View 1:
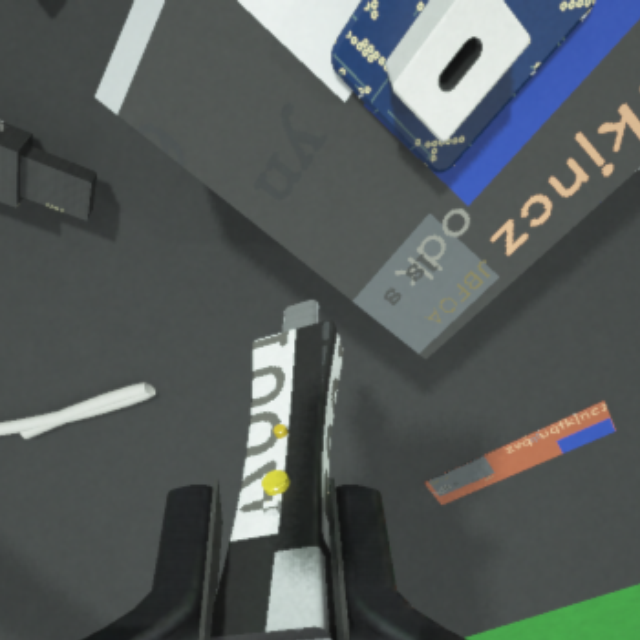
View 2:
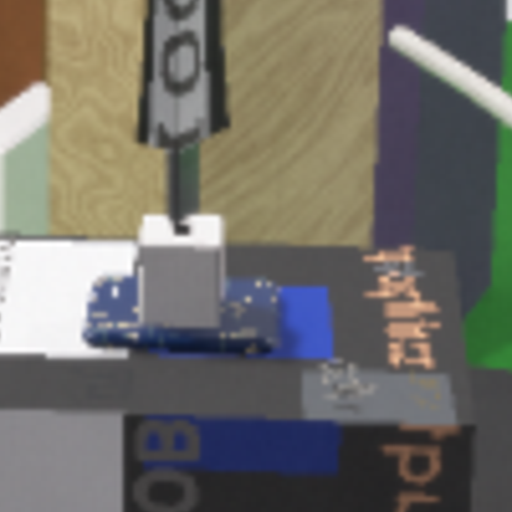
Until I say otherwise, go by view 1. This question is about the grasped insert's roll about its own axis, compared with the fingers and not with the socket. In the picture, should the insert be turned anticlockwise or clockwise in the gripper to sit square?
clockwise
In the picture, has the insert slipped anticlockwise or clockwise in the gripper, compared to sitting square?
anticlockwise
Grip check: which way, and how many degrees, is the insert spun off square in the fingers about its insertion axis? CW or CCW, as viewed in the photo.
CCW 20.8°
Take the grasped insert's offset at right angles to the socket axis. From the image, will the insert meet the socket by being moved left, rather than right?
No
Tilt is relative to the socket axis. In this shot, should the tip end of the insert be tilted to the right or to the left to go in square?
It should be tilted to the left.
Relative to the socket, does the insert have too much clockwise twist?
Yes.
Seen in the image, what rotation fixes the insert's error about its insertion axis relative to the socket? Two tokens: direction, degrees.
anticlockwise 32.4
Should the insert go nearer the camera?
Yes
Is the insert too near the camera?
No
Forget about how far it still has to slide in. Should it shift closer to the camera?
Yes
